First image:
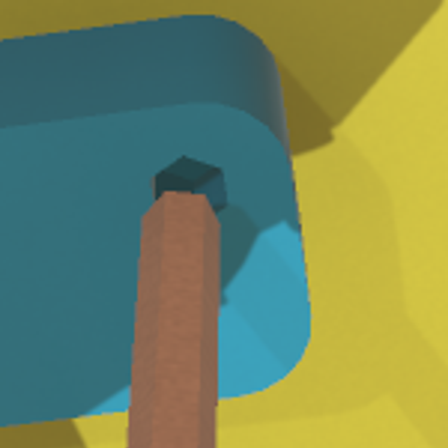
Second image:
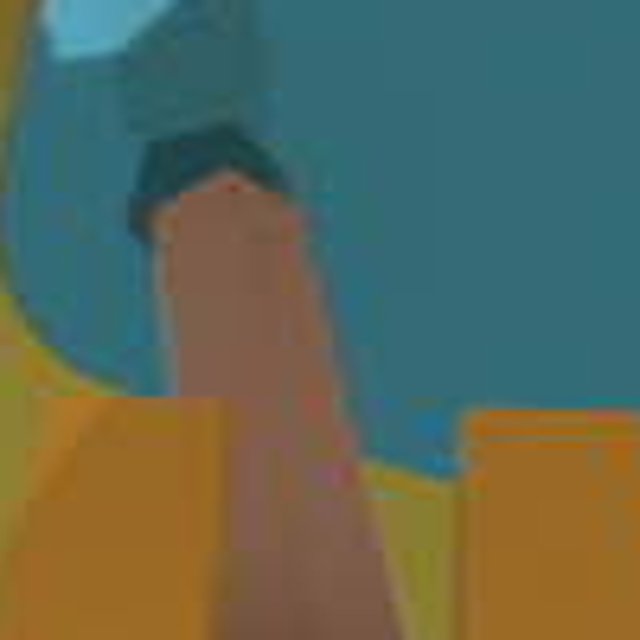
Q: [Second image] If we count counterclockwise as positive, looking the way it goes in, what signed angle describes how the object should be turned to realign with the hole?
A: -15°
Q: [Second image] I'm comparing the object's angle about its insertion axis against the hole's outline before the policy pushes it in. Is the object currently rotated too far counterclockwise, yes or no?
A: Yes.
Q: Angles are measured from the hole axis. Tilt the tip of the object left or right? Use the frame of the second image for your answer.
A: Right
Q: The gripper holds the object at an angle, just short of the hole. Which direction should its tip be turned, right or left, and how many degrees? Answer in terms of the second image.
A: Right, 3 degrees
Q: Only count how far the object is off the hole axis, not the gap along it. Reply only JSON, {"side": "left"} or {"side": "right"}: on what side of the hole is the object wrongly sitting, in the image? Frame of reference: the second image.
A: {"side": "right"}
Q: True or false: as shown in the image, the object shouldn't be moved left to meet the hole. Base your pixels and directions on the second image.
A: False
